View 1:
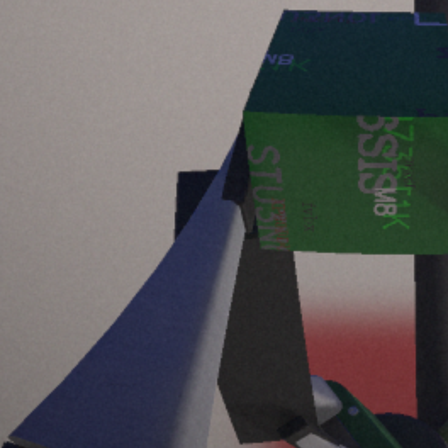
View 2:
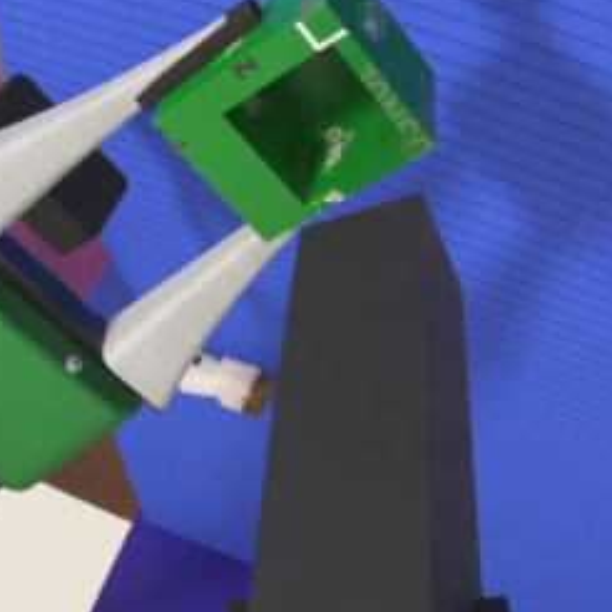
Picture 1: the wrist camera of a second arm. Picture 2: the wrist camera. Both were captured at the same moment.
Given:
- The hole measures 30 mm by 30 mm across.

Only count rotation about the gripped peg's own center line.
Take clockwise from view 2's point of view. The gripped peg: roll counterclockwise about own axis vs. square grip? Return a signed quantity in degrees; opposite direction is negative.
20

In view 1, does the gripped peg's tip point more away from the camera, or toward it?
toward

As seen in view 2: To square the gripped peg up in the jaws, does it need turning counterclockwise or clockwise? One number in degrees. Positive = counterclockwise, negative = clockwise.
-20

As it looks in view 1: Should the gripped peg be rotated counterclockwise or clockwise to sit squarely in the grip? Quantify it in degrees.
counterclockwise, 20 degrees

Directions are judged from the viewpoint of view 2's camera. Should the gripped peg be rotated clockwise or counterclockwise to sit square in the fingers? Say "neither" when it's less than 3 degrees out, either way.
clockwise
